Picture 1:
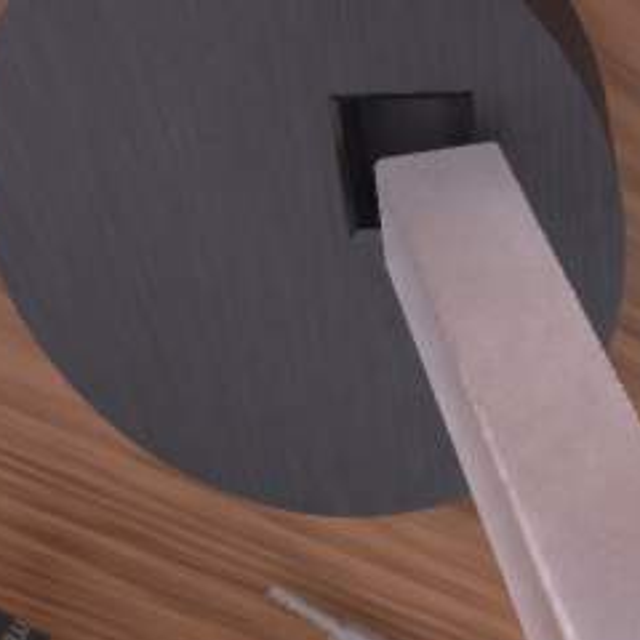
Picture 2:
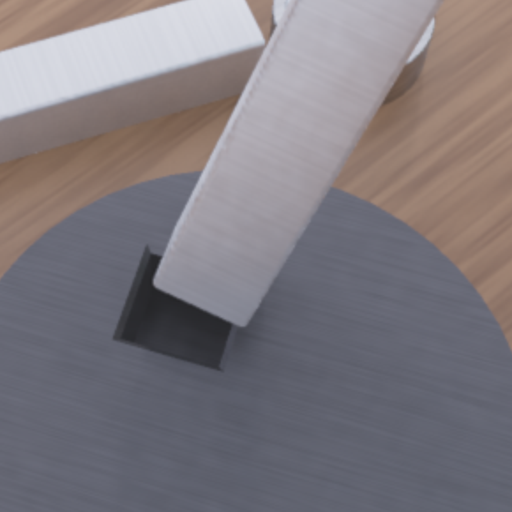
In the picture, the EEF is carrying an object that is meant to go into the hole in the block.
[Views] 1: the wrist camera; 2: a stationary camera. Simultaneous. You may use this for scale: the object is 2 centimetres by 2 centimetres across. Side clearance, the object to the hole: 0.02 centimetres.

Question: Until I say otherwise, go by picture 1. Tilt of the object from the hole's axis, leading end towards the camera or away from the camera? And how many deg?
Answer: 8 deg towards
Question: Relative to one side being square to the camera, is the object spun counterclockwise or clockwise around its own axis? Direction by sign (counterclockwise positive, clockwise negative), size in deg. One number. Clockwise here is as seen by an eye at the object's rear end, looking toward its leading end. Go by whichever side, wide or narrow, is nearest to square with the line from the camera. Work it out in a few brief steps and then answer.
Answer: Across its leading end, its midline runs from x=380, y=218 to x=499, y=198
Square to the camera, that would run from x=385, y=235 to x=496, y=181
So it's rolled about 18° clockwise
So: -18
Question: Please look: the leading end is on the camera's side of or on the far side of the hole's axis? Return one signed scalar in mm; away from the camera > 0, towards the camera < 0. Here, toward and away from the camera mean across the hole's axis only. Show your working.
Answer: Picture 1: leading end at x=440, y=208, hole at x=408, y=169
Picture 2: leading end at x=211, y=273, hole at x=184, y=305
Let g be the gap along the axis, d the offset away from picture 1's camera, and s the offset to the right in picture 1
s ≈ 6.3 mm
In picture 1 it looks 3.8 mm out along the axis: 0.36 g + 0.93 d - 0.05 s = 3.8
In picture 2 it looks 6.7 mm out along the axis: 0.45 g - 0.48 d + 0.75 s = 6.7
Solving: g = 6.4 mm, d = 1.9 mm
So: 1.9
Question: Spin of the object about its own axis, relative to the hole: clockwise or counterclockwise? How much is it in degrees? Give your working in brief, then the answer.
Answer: Across its leading end, its midline runs from x=380, y=218 to x=499, y=198
Matched to the hole, that would run from x=380, y=219 to x=499, y=196
So it's rolled about 2° clockwise
So: 2 deg clockwise
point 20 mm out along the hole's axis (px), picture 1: x=396, y=219
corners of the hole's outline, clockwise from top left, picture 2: x=151, y=249, x=247, y=276, x=219, y=364, x=120, y=335
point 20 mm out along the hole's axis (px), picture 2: x=186, y=257
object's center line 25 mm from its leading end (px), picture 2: x=258, y=187
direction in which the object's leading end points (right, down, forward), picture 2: [-0.29, 0.65, 0.70]
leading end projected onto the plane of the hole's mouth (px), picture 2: x=210, y=288
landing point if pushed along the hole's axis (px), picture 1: x=443, y=192
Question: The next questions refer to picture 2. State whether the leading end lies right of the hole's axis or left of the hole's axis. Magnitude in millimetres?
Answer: 4.9 mm right
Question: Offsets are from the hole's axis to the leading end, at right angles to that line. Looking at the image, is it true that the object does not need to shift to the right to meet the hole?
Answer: Yes
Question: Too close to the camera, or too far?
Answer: Too far.
